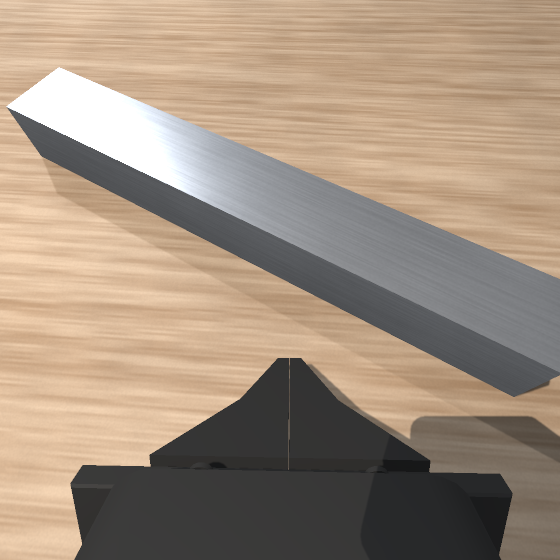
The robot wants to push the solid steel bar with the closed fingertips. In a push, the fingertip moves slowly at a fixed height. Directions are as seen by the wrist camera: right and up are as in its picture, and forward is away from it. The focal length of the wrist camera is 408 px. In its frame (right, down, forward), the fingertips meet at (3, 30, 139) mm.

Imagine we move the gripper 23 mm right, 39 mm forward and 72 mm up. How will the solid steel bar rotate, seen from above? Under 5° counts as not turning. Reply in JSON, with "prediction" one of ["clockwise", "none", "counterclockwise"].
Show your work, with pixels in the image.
The push goes from (289, 368) to (340, 184).
In the image, it goes mostly up.
The center of mass is at (253, 208). Projected to the push's height, it's at (254, 215).
The push's line passes right of the center of mass.
Pushing up, right of the center of mass, turns it counterclockwise.
Answer: {"prediction": "counterclockwise"}

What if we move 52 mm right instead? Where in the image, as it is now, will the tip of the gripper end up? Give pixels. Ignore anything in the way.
(442, 368)

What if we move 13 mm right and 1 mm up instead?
(327, 364)
